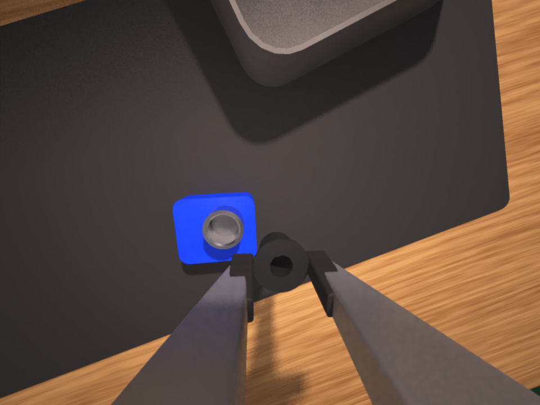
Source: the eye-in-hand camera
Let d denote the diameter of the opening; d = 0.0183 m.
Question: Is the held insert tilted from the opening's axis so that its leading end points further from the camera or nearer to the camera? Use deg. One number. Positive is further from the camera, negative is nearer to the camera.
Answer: +3
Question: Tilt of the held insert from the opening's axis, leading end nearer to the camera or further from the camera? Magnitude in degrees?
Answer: 3° further
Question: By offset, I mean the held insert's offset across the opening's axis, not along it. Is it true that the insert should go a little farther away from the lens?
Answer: No
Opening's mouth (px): [223, 230]
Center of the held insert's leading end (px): [276, 248]
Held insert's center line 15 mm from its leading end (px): [279, 259]
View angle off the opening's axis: 19°
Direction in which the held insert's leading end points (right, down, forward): [-0.07, -0.13, 0.99]
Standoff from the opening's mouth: 19.4 mm
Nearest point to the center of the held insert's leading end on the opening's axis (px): [218, 242]
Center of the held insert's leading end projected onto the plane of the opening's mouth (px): [271, 235]
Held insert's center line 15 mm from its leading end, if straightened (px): [280, 261]
